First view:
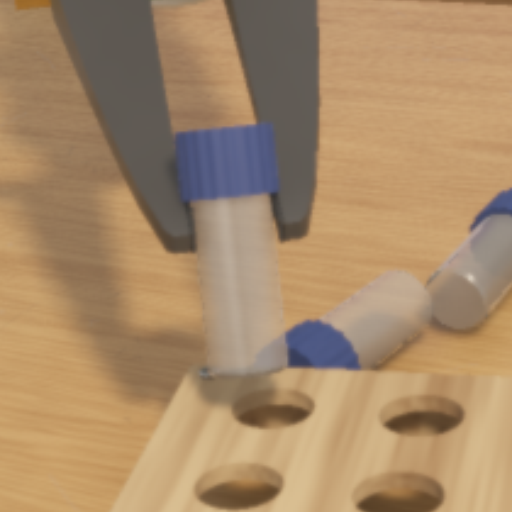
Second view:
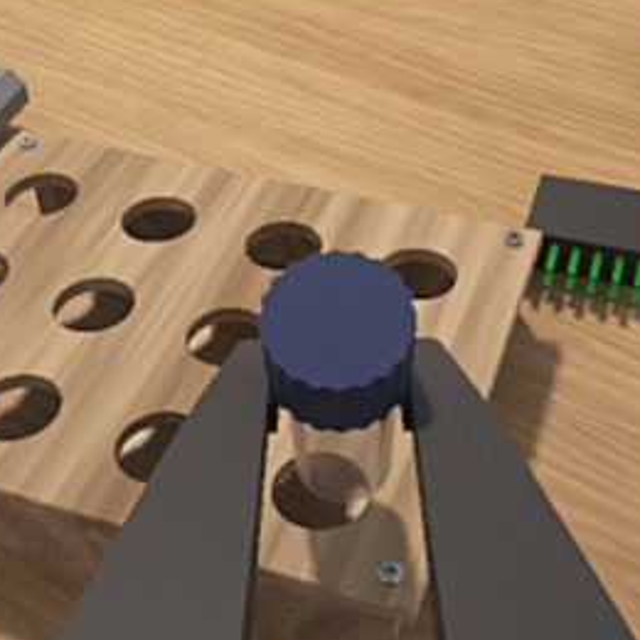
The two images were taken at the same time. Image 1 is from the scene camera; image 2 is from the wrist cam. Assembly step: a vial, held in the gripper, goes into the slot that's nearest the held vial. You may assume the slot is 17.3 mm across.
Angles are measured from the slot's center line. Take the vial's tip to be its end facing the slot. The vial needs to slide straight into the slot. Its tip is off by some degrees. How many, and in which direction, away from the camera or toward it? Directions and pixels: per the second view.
19 degrees, away from the camera.

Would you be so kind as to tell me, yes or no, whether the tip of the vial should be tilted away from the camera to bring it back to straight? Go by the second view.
No

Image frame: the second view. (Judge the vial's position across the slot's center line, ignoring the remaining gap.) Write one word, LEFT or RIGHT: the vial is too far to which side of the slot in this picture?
RIGHT

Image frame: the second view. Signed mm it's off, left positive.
-4.3 mm

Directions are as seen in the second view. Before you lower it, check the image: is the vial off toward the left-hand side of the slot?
No
